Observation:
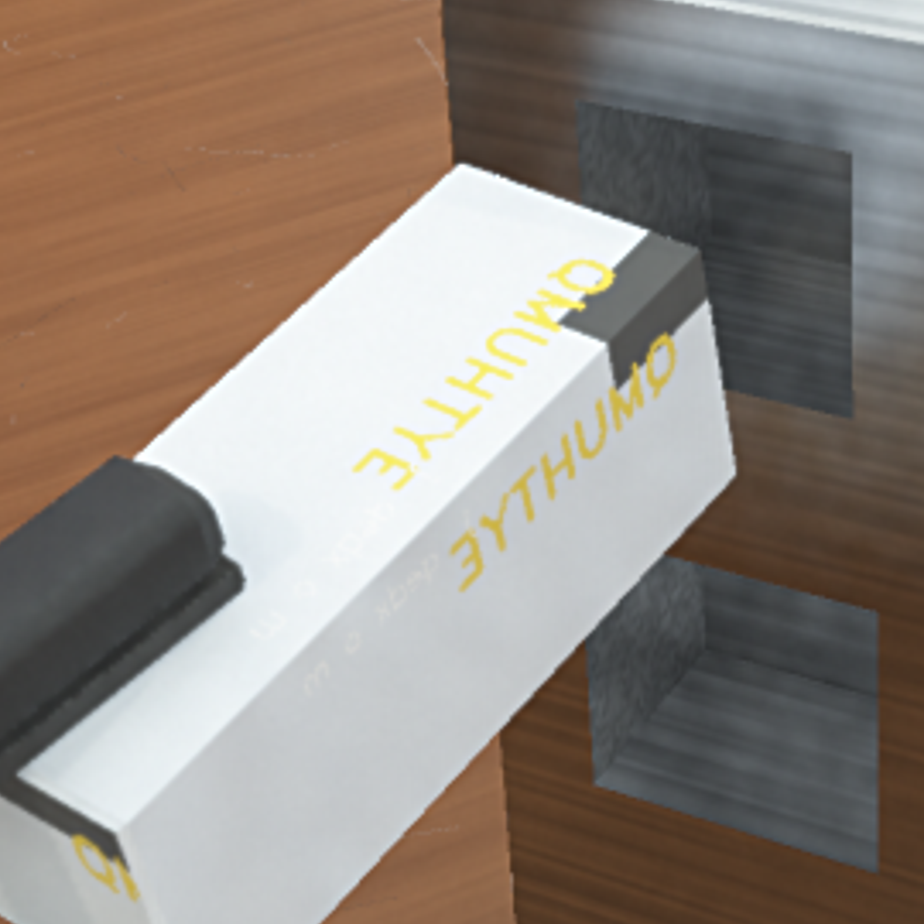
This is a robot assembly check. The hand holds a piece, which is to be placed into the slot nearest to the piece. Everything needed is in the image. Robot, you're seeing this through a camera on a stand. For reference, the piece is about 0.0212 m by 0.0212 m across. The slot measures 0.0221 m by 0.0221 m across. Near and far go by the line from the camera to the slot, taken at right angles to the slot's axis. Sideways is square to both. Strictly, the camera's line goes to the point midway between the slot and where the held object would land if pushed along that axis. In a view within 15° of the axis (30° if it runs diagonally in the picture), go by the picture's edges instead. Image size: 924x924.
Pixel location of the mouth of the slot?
[714, 260]
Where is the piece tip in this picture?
[604, 314]
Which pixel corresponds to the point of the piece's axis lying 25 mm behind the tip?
[384, 532]
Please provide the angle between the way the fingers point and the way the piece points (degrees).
6
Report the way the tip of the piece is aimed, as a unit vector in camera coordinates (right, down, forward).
[0.61, -0.59, 0.52]
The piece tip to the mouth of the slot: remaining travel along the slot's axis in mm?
9.1 mm
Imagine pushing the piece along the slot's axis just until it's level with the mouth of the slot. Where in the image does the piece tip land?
[662, 257]
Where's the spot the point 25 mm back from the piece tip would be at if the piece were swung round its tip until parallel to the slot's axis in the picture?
[424, 490]
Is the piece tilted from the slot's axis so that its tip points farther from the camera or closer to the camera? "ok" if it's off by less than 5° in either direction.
closer
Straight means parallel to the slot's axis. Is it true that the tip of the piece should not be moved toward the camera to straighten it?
Yes
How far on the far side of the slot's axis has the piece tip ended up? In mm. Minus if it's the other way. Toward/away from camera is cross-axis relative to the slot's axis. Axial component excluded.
3.4
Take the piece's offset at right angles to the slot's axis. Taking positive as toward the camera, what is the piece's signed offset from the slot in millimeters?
-3.4 mm
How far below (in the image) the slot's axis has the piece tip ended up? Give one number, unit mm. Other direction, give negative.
-2.8
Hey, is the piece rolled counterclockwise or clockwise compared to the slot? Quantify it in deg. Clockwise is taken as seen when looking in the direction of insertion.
1° clockwise
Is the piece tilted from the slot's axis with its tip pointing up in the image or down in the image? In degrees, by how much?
0°
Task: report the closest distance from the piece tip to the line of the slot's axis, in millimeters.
4.4
